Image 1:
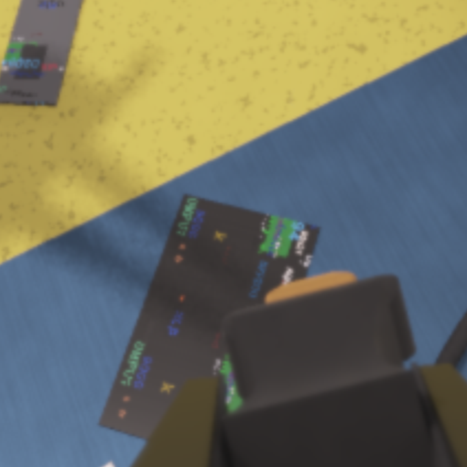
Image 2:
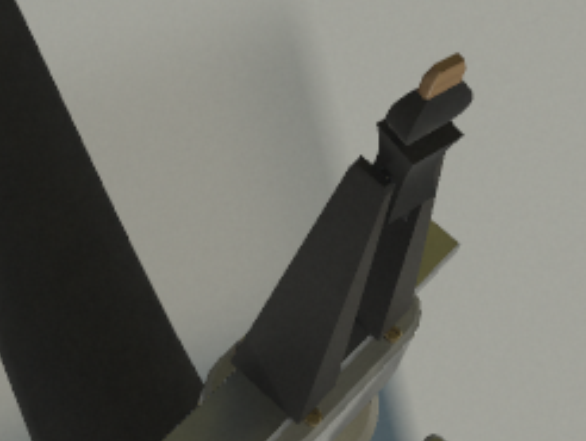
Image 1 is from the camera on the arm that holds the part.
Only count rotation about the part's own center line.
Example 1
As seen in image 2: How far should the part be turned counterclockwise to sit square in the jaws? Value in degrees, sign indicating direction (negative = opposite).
10.6
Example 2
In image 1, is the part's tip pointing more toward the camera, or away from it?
Away
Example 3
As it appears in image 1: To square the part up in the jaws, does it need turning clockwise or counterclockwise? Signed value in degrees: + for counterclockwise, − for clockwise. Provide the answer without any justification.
-10.6
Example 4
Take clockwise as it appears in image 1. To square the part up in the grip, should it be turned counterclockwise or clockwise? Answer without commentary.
Clockwise
